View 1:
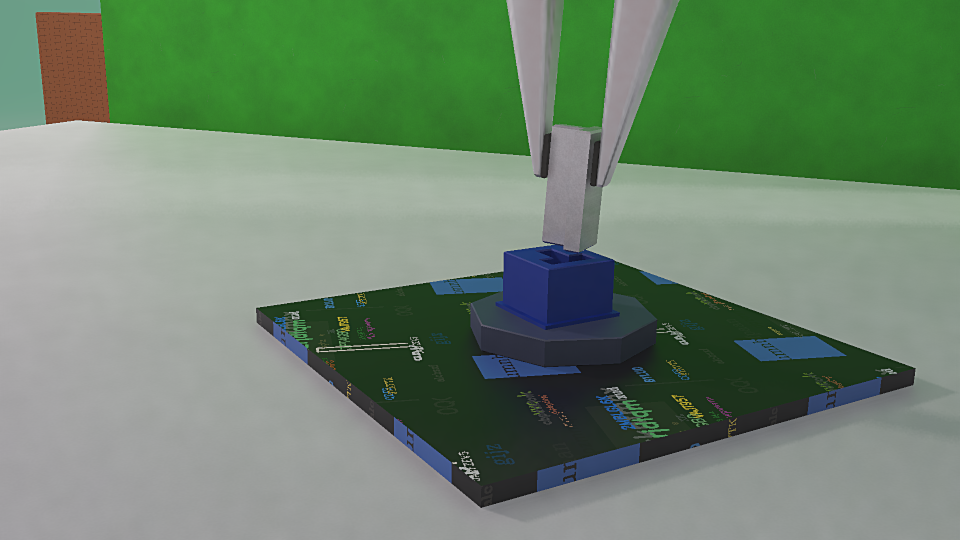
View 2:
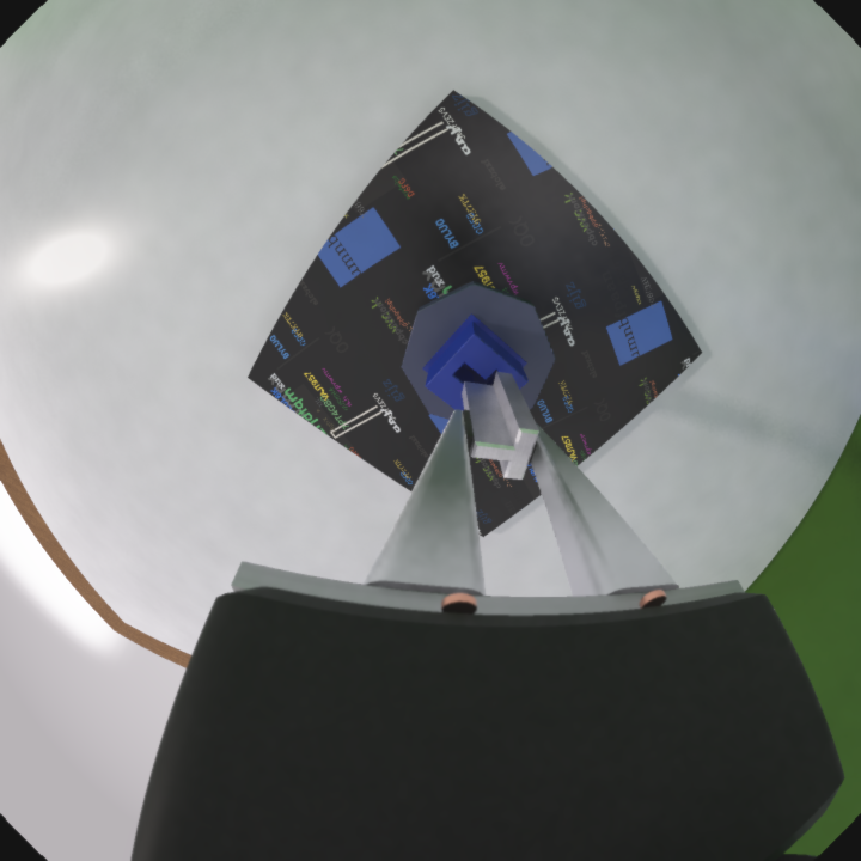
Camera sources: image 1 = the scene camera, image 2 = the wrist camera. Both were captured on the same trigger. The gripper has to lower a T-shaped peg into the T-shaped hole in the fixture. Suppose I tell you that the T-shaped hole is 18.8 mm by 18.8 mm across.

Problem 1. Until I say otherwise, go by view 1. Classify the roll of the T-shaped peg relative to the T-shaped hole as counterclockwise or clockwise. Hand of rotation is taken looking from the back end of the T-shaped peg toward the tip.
counterclockwise
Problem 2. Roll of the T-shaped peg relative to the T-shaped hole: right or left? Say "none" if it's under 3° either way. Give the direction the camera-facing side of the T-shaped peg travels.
right
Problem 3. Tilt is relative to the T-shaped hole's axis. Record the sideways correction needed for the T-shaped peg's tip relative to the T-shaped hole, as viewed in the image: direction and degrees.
Right, 3°
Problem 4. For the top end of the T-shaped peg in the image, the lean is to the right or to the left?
right
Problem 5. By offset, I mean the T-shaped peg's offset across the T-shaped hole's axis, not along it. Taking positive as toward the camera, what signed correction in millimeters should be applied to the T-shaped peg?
-1.4 mm
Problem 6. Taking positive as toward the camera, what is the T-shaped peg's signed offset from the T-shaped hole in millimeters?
+1.4 mm
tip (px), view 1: (566, 245)
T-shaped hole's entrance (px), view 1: (558, 255)
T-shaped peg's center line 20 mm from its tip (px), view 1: (571, 191)
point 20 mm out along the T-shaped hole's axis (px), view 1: (560, 201)
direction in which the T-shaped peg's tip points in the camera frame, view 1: [-0.07, 0.96, 0.27]
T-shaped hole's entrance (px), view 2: (477, 383)
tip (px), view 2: (484, 390)
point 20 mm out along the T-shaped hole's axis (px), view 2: (479, 407)
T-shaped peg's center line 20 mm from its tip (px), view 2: (491, 414)
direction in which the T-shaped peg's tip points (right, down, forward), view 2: [0.01, -0.51, 0.86]
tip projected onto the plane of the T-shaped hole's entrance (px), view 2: (484, 385)
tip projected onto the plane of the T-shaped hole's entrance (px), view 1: (565, 256)
